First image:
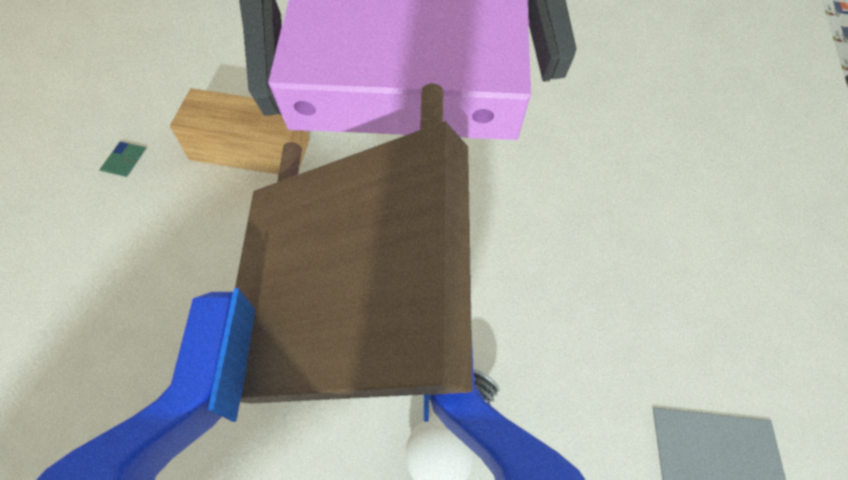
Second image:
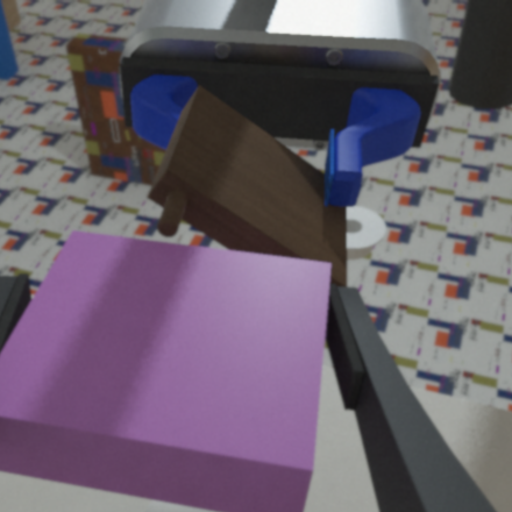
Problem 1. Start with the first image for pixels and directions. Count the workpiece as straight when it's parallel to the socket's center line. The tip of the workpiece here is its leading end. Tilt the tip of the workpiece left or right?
Right

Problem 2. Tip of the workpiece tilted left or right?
Left

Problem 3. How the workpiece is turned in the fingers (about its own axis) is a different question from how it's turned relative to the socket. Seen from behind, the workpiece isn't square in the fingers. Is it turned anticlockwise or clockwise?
anticlockwise

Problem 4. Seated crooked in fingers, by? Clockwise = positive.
-32°

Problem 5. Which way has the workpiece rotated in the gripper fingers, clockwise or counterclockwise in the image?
Counterclockwise

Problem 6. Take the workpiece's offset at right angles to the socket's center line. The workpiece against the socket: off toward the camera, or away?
away

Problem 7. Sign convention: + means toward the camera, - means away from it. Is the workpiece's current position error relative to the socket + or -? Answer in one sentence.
The error is -.

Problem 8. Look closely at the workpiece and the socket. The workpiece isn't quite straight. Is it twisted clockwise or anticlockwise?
anticlockwise

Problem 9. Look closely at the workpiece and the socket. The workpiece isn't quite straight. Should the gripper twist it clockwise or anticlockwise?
clockwise

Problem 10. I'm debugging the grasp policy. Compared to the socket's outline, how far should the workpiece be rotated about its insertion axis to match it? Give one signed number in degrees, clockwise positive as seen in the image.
32°

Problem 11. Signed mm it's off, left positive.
8 mm

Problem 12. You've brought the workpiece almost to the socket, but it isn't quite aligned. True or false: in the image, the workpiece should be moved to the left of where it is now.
False
